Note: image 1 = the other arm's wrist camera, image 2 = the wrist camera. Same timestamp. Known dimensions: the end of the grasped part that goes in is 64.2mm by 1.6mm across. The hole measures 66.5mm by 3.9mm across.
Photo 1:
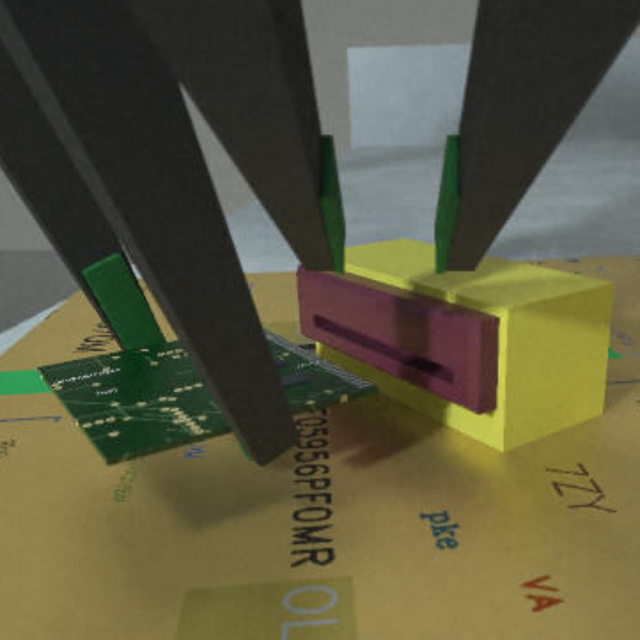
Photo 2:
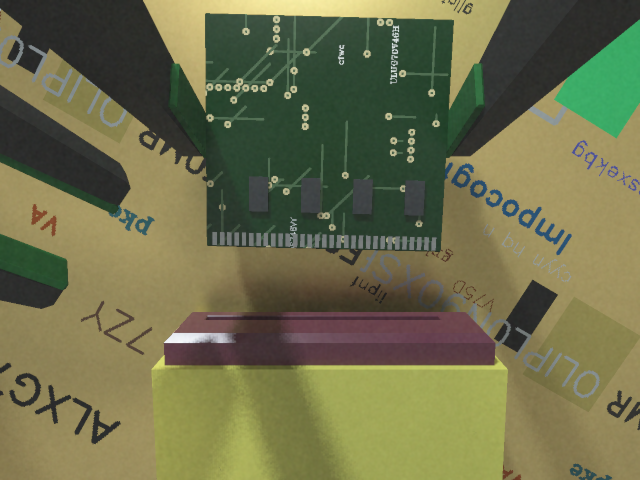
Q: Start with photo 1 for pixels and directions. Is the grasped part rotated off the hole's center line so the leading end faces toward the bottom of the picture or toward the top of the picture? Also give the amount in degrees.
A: 1° down
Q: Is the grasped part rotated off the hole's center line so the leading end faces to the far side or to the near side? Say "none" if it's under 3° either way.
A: none
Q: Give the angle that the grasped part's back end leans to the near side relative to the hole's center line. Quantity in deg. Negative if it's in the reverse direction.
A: -1
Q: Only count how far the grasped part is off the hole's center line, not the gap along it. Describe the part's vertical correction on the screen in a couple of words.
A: Move it down
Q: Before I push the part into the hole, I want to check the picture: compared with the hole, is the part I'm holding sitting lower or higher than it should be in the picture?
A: higher
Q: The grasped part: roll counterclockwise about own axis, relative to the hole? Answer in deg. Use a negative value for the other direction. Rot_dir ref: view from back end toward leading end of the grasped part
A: 0
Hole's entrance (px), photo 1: (374, 345)
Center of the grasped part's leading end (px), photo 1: (310, 354)
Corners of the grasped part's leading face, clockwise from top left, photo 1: (259, 325), (375, 385), (375, 391), (259, 330)
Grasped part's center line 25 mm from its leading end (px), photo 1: (220, 374)
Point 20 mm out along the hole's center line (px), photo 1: (312, 360)
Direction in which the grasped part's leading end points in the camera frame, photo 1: [0.82, -0.22, 0.52]
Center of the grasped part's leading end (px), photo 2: (323, 248)
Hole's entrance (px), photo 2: (322, 317)
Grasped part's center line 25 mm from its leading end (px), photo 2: (326, 156)
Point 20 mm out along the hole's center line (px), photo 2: (322, 248)
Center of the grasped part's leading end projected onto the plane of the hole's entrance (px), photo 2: (323, 319)
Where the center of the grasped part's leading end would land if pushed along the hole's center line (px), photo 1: (373, 339)
